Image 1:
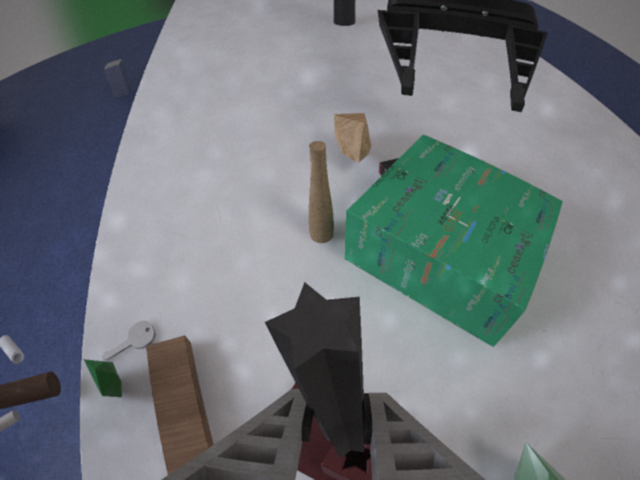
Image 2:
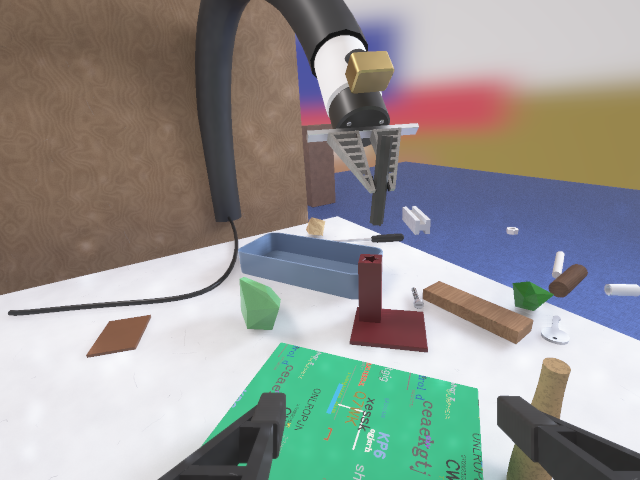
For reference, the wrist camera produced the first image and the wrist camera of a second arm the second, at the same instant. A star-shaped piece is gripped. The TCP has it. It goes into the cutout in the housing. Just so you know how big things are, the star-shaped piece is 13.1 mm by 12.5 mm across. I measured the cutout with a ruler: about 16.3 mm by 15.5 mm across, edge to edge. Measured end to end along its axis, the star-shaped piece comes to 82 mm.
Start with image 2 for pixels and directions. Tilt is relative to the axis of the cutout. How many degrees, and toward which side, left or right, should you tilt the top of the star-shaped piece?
5 degrees, left

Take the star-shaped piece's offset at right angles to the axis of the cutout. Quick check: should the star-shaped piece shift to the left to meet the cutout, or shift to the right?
It should shift to the left.

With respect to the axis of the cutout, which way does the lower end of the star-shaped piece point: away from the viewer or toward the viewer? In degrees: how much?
0°

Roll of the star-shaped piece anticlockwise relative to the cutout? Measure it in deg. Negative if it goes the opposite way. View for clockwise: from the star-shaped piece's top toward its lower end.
25

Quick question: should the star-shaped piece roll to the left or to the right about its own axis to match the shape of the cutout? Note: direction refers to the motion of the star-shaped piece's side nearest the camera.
left
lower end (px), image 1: [347, 439]
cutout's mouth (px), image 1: [357, 455]
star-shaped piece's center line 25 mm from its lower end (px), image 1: [342, 423]
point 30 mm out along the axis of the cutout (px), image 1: [362, 447]
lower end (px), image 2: [376, 224]
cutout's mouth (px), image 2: [370, 258]
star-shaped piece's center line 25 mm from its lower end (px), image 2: [379, 199]
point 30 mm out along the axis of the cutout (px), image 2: [370, 230]
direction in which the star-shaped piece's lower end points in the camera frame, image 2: [-0.04, 0.93, 0.37]
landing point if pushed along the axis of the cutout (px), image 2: [376, 258]
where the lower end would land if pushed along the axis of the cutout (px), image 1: [344, 451]
